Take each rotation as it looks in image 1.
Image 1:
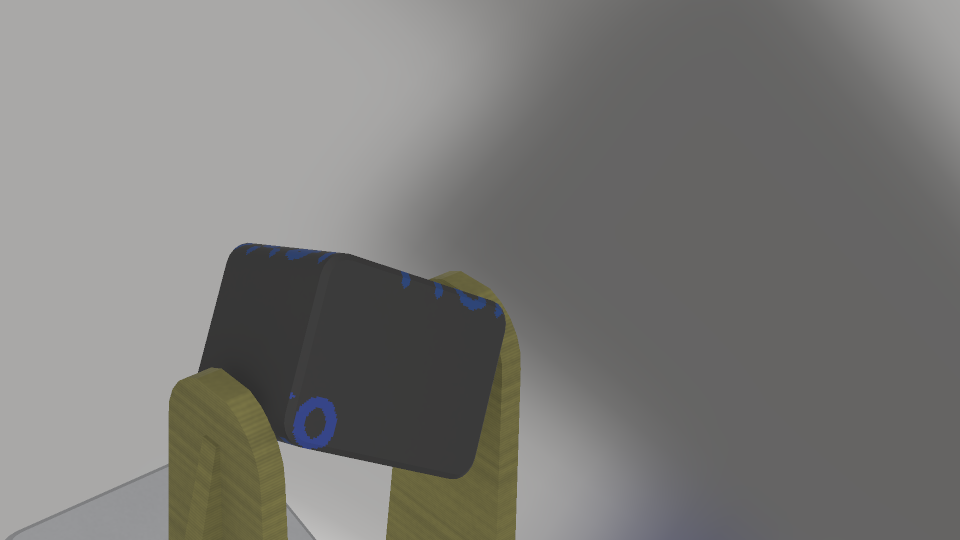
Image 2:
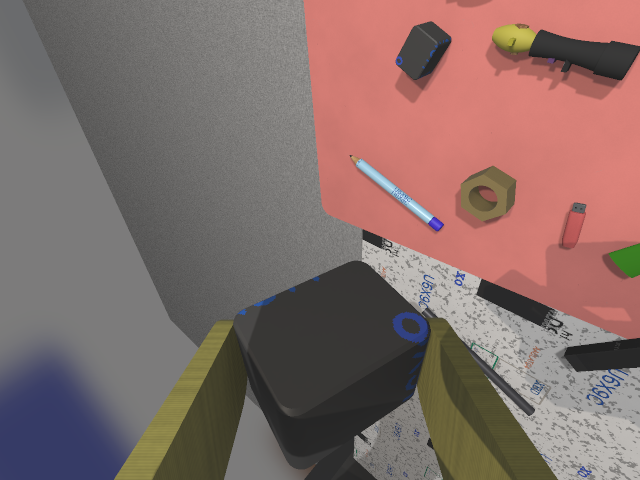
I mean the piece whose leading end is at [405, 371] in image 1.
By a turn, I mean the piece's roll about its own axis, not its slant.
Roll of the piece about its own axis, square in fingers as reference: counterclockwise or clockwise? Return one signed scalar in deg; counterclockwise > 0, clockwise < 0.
-32
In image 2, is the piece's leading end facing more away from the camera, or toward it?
away
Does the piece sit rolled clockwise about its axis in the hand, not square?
yes
